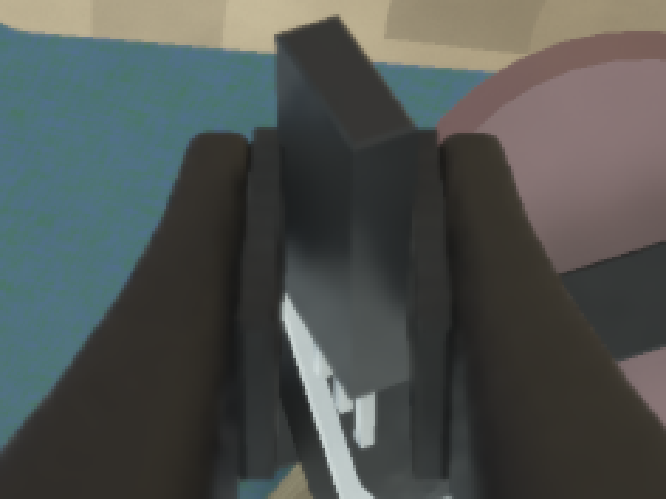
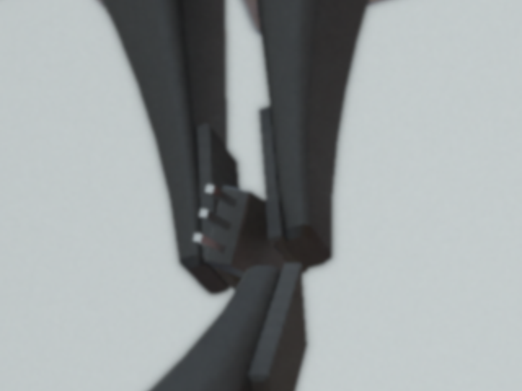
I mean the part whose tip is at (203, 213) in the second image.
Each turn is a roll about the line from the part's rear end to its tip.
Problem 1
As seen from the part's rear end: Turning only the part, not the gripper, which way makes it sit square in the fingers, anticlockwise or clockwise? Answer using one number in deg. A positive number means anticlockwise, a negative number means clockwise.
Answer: -26
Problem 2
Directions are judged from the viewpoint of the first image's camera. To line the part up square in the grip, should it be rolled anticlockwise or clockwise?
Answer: clockwise
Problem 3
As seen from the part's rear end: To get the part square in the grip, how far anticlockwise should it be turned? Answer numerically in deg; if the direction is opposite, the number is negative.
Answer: -26
